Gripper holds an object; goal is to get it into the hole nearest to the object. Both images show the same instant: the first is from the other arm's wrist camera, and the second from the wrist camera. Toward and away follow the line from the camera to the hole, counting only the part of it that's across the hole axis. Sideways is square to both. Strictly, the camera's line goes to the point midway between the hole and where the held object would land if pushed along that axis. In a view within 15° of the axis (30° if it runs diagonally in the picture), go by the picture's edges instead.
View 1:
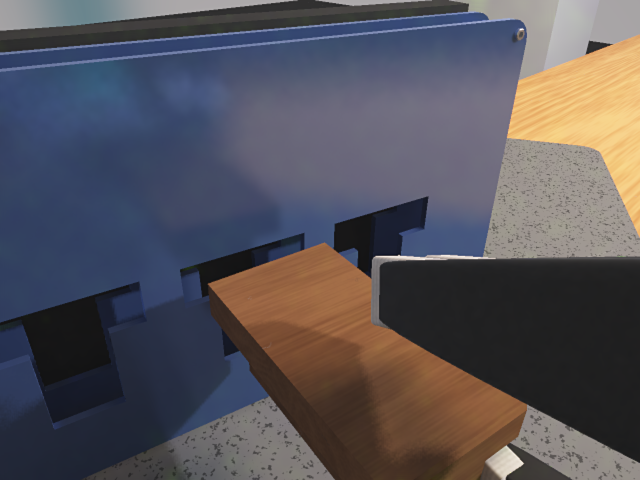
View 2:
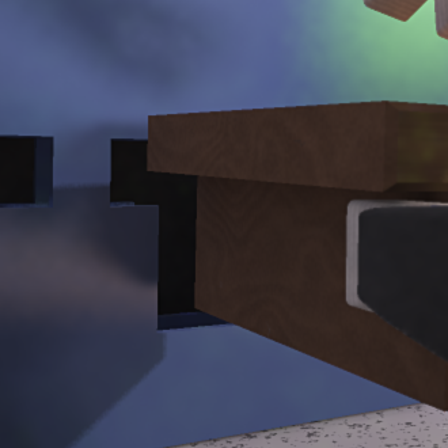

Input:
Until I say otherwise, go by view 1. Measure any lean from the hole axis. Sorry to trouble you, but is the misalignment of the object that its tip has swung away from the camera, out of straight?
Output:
No
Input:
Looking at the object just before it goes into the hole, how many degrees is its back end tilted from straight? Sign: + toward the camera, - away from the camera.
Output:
-2°
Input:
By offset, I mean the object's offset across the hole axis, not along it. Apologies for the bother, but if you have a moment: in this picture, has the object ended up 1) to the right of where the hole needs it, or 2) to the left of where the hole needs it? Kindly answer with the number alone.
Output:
1
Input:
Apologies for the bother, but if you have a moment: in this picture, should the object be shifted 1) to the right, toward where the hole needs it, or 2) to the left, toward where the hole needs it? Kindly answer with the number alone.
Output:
2
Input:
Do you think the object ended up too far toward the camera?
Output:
Yes
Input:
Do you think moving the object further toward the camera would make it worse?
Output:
Yes
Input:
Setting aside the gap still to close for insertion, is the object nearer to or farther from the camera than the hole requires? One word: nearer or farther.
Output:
nearer
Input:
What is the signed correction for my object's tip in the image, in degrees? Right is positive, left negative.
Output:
2°
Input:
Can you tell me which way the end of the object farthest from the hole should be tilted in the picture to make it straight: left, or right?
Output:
Left
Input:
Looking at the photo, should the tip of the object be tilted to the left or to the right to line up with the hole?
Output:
To the right.
